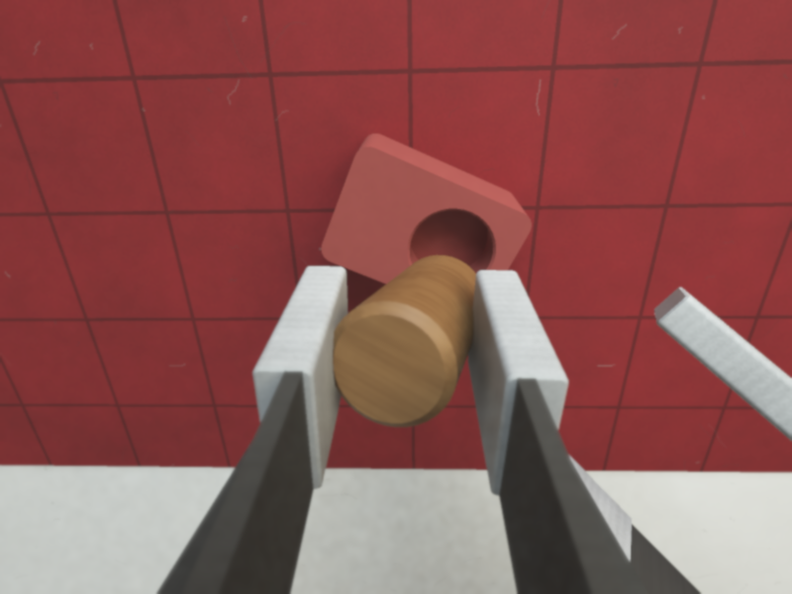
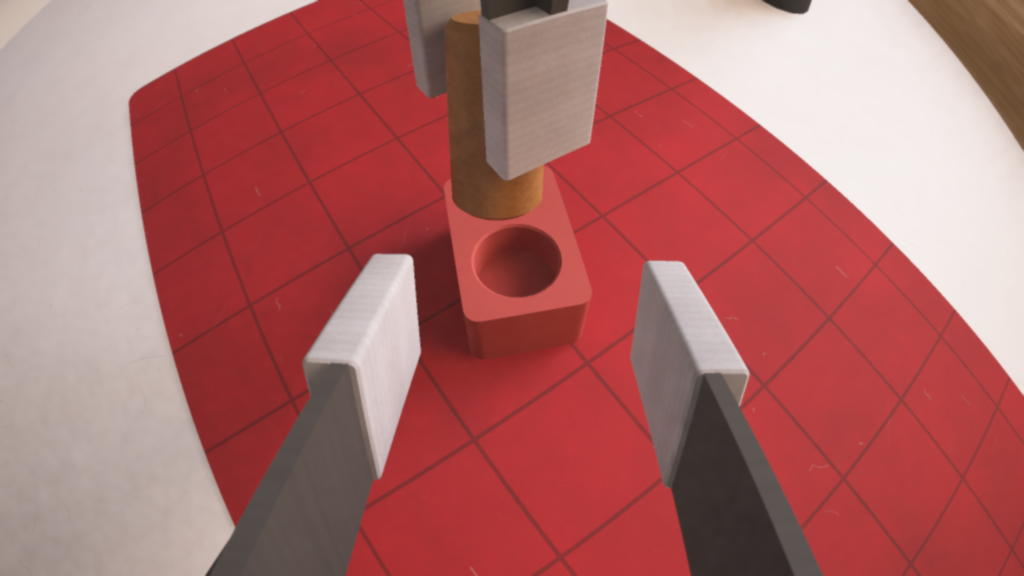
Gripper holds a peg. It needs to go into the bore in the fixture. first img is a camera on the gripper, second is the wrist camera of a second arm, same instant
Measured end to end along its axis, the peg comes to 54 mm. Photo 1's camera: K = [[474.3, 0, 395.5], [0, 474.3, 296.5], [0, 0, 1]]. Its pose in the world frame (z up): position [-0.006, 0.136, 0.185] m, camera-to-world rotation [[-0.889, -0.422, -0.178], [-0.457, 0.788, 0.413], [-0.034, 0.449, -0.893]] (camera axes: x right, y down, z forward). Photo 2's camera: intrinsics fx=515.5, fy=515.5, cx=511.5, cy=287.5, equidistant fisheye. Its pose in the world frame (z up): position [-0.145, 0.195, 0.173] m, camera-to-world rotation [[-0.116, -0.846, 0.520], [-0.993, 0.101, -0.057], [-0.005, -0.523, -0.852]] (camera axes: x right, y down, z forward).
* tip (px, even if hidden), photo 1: [441, 297]
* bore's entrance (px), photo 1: [451, 251]
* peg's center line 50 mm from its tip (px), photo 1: [393, 361]
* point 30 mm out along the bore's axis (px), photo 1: [458, 289]
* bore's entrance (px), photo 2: [516, 259]
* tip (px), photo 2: [497, 200]
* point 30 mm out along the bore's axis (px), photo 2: [516, 200]
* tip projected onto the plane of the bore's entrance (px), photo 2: [499, 254]
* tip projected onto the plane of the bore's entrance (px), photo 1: [437, 261]

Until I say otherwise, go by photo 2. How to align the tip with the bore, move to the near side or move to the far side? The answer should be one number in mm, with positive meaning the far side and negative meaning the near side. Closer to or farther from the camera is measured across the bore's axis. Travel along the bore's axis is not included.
-2.0

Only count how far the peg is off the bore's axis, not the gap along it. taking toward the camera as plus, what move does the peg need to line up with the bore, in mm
+2.0 mm

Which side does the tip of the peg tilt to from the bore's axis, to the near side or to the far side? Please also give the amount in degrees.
near side, 18°

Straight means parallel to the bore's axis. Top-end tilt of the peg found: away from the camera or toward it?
The top end is tilted 18° away from the camera.

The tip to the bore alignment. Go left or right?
right

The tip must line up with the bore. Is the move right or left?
right
